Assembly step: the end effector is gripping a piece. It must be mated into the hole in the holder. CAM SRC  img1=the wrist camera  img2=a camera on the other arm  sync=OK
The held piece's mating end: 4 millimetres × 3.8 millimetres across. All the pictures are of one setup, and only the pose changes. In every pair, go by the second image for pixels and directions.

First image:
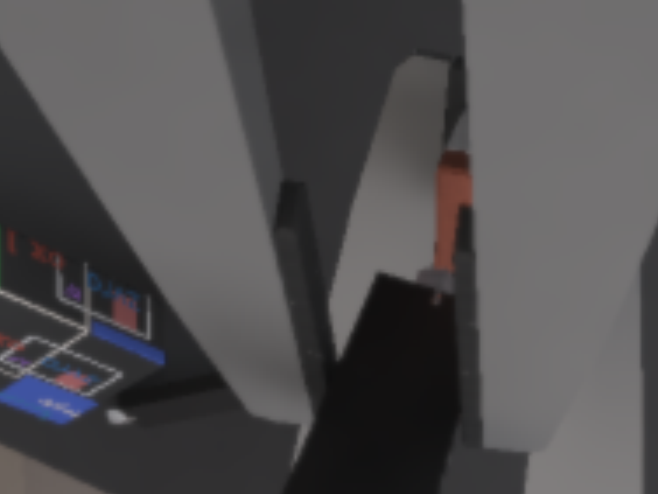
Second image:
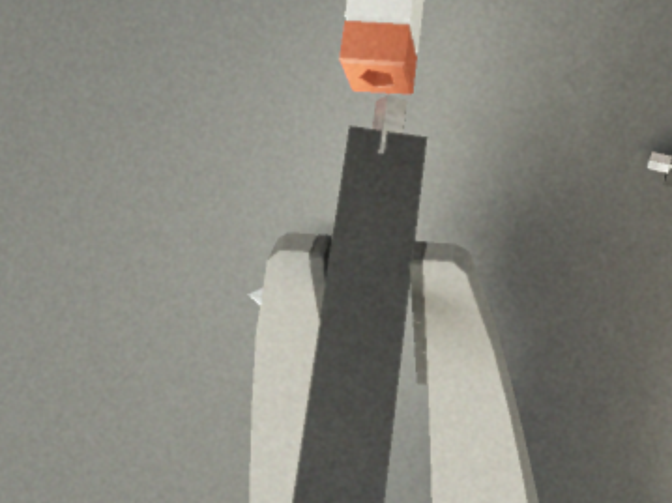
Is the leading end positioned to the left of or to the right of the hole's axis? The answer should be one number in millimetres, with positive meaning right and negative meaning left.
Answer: 2
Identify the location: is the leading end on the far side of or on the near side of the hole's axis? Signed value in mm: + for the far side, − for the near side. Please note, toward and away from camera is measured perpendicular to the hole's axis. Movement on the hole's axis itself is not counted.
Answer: -4
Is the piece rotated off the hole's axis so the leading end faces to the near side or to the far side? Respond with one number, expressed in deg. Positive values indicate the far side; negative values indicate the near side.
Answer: 2.2
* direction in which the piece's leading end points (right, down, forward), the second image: [0.07, -0.95, 0.29]

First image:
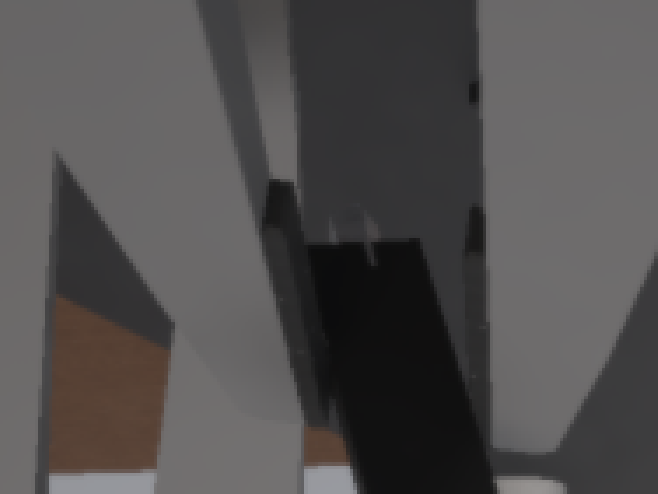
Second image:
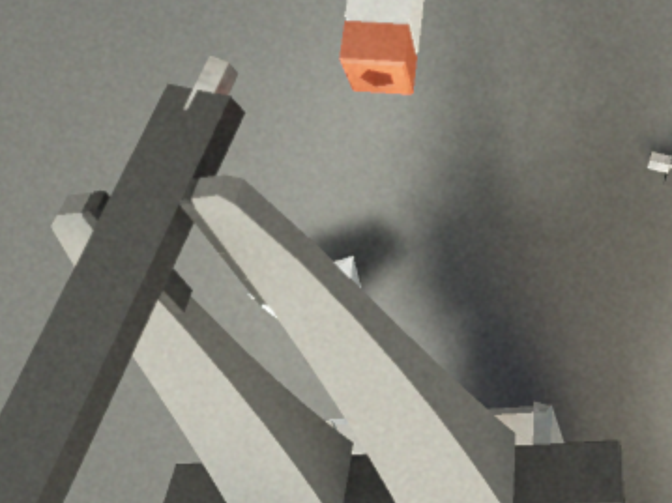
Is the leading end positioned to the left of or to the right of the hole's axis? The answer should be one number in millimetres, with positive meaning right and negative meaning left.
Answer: -19
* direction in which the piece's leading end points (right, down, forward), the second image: [0.30, -0.91, 0.28]

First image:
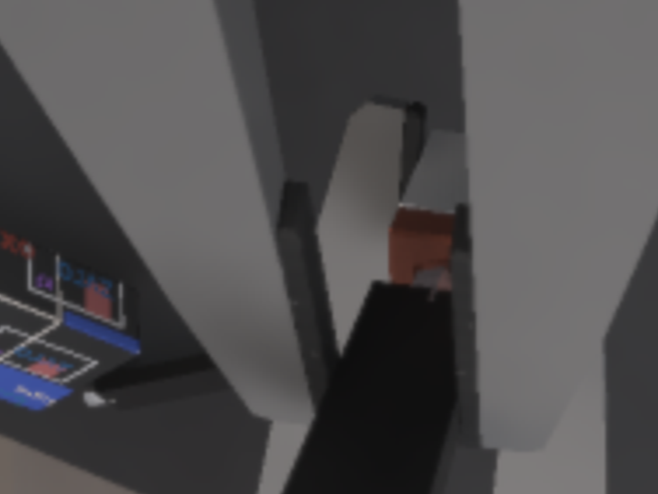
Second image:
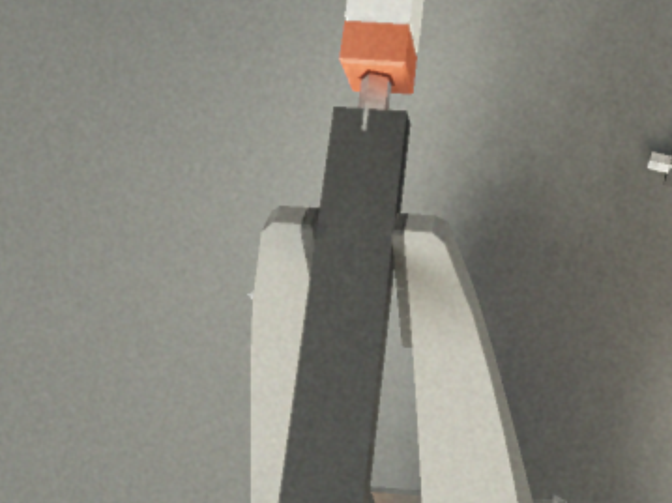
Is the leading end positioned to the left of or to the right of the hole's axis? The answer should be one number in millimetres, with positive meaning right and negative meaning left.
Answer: 0
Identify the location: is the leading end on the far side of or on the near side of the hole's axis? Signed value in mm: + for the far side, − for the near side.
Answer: 0
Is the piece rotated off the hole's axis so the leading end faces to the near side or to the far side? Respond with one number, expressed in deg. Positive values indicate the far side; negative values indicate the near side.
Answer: 0.0
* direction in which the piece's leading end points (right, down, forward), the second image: [0.07, -0.96, 0.25]

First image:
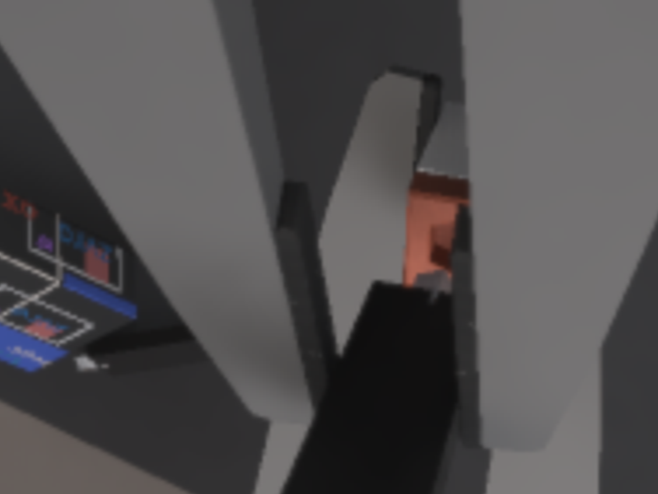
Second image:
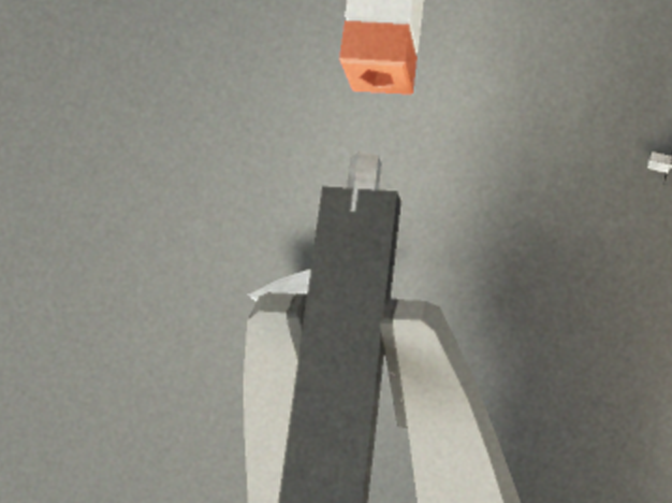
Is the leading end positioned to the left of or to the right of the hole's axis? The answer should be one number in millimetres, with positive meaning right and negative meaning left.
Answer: 0
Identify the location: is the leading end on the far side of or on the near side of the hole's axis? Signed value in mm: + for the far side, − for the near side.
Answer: 0
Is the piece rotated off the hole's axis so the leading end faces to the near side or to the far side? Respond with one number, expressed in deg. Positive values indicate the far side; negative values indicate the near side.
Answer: -0.4
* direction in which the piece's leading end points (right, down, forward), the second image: [0.07, -0.97, 0.25]

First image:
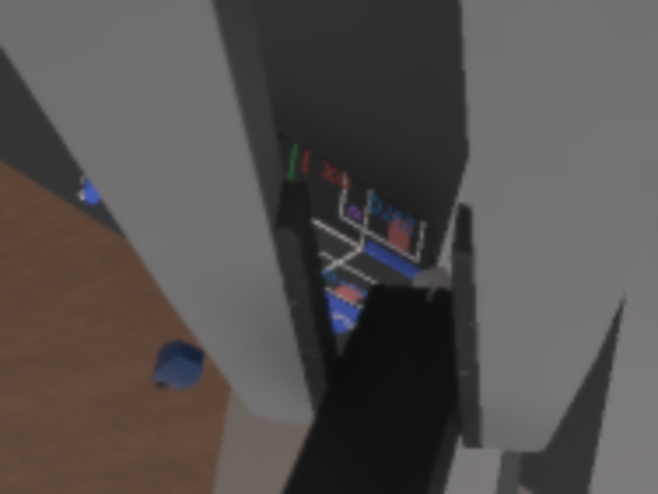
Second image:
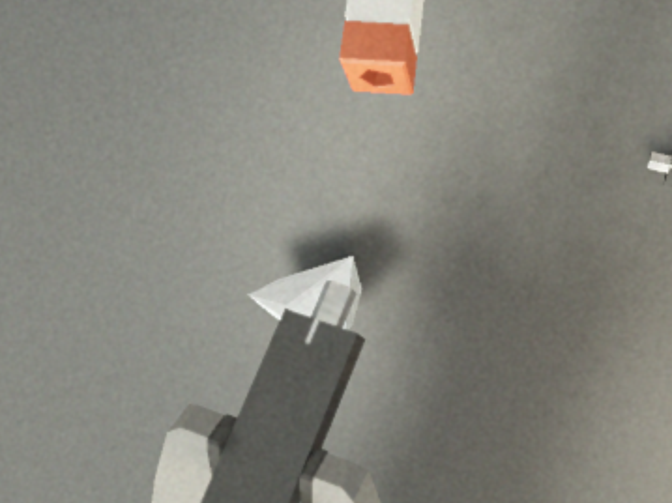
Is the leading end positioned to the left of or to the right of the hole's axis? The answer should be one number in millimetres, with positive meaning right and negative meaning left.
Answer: -1
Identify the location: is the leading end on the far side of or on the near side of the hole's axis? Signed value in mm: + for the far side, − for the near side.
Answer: -1
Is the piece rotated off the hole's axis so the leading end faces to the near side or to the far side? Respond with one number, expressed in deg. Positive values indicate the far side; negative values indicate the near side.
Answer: -4.3
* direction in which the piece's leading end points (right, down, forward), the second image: [0.33, -0.91, 0.23]

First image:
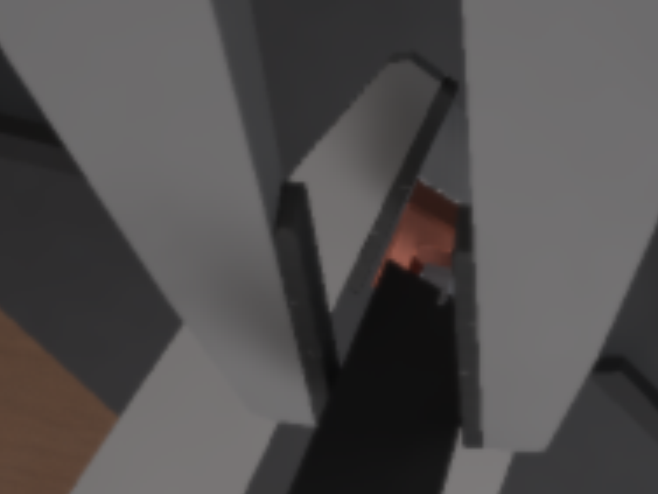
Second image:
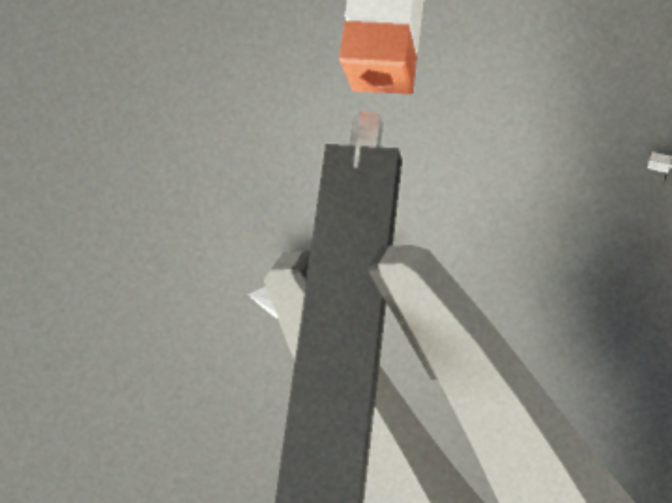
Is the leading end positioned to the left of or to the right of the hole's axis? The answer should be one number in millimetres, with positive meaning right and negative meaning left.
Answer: 0
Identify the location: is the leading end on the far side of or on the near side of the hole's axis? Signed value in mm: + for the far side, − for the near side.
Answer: 1
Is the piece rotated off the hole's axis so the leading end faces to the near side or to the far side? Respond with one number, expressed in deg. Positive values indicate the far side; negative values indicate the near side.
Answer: 0.0
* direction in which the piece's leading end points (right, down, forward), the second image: [0.07, -0.96, 0.25]
